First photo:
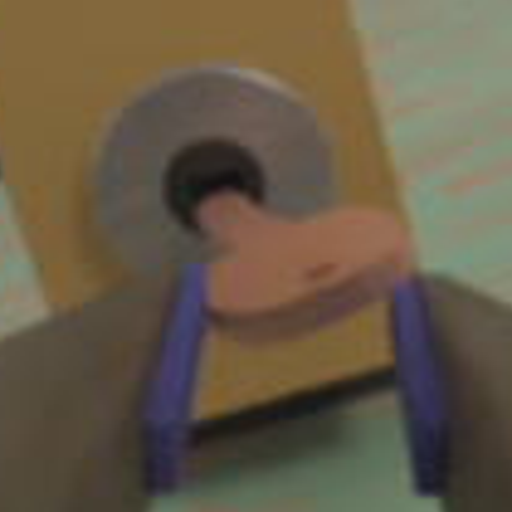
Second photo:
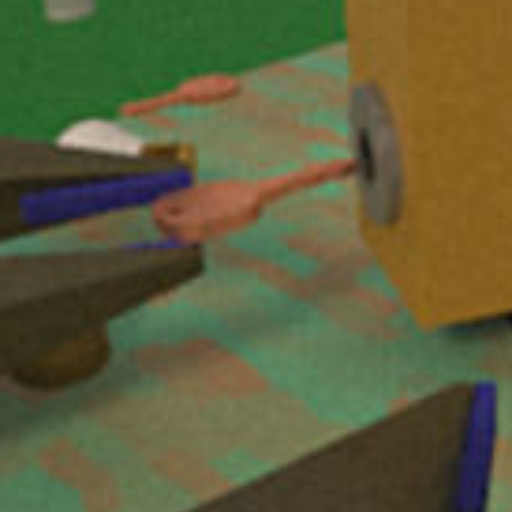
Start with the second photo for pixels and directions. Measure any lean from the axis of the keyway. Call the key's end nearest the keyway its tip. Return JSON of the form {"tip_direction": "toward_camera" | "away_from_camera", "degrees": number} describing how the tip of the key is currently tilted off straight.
{"tip_direction": "away_from_camera", "degrees": 12}

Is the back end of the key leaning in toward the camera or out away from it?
toward

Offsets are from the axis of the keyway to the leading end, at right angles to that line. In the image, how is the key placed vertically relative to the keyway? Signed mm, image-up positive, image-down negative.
-1 mm

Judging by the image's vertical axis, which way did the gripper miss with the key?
Down

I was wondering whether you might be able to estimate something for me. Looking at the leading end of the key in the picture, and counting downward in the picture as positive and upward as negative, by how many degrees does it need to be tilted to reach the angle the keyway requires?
+6°

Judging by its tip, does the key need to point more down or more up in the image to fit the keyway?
down

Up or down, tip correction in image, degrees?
Down 6°

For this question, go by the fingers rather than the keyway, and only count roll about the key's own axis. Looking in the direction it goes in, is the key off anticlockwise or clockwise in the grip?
anticlockwise
